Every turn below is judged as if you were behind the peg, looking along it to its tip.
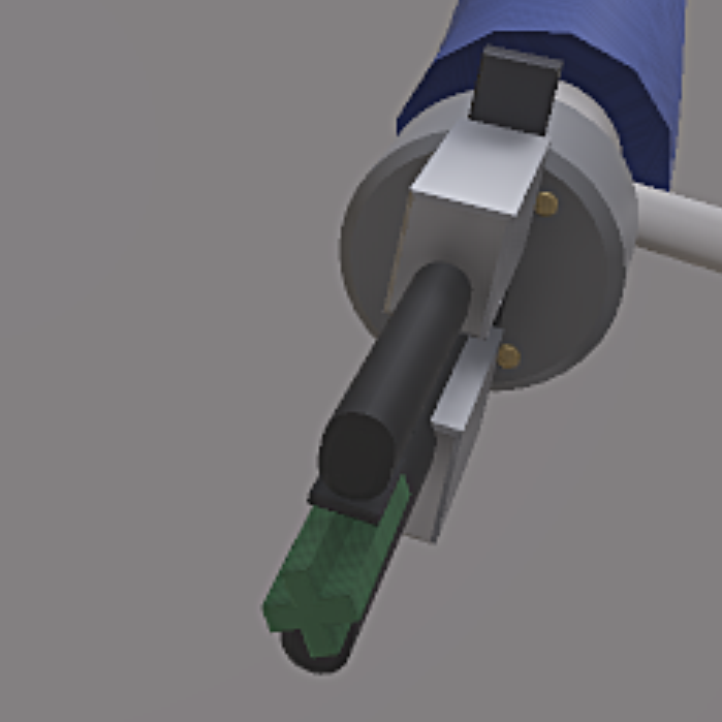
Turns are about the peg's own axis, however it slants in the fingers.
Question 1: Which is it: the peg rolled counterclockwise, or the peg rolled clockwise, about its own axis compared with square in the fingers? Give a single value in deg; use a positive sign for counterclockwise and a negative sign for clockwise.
-30

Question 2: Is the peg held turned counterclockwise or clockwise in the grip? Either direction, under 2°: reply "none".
Clockwise
